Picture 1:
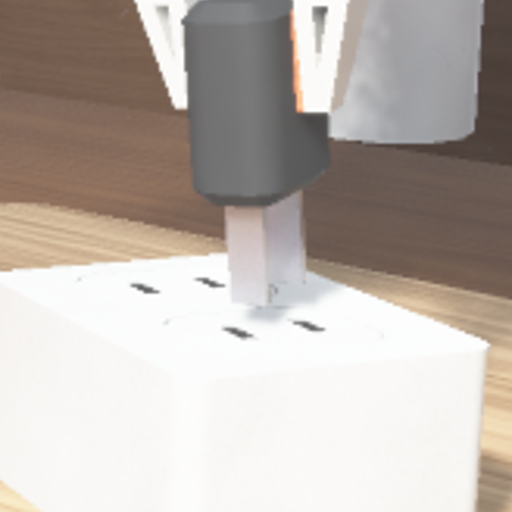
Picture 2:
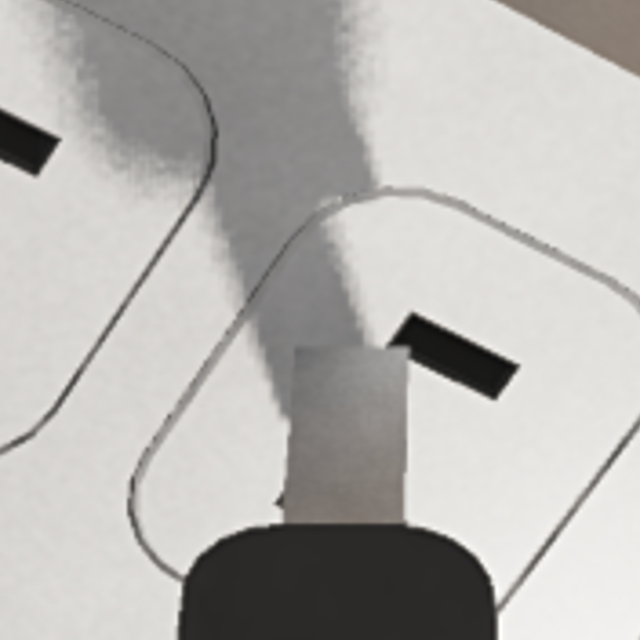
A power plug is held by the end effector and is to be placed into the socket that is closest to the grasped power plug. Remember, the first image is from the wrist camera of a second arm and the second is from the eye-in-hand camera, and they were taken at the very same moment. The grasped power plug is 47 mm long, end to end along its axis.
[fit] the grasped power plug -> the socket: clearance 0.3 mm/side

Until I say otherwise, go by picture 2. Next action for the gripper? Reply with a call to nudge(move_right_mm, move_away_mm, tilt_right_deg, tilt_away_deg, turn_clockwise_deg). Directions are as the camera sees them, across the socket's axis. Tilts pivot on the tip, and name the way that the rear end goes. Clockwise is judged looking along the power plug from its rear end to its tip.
nudge(2.5, 3.5, 4, -5, 32)

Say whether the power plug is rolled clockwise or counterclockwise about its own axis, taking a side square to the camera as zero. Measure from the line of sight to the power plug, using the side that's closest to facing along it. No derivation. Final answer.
counterclockwise
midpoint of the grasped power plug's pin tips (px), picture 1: (269,293)
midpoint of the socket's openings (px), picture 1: (273,329)
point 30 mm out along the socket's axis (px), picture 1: (283,138)
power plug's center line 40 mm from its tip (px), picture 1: (254,41)
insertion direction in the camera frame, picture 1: [-0.03, 0.98, 0.20]
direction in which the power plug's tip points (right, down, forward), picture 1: [0.08, 0.97, 0.24]
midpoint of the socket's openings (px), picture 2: (396,435)
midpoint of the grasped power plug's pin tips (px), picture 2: (354,440)
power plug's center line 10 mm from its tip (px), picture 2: (347,573)
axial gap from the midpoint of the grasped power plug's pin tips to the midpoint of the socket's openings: 0.5 cm
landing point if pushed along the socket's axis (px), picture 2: (351,390)
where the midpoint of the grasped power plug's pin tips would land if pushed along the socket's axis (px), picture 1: (267,322)

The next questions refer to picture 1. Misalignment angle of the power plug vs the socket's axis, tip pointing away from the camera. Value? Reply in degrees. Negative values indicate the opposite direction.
3

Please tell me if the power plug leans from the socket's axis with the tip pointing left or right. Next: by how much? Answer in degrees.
right, 6 degrees

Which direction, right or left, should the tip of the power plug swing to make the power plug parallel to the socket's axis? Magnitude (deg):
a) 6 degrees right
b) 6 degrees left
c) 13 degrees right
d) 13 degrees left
b
